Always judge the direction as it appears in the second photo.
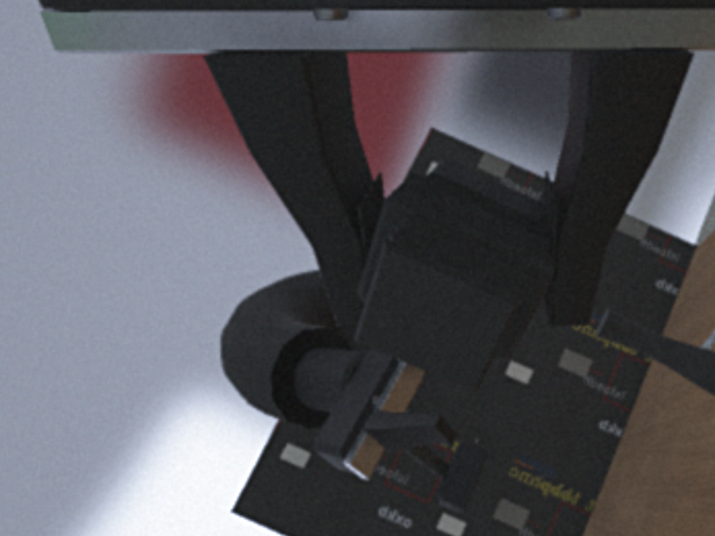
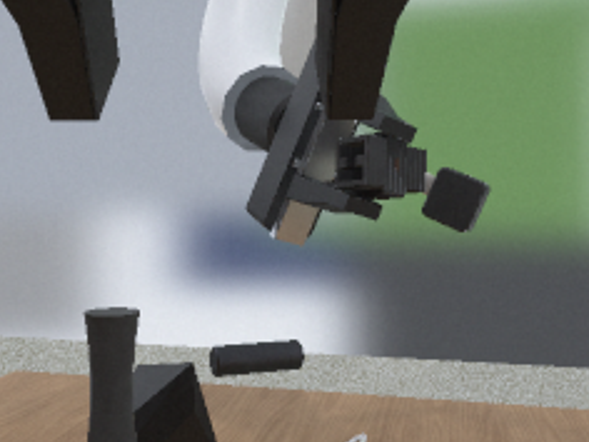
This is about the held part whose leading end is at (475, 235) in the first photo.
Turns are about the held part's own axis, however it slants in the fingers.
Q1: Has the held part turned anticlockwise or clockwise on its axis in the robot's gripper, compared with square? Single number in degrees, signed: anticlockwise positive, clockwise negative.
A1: 23.0
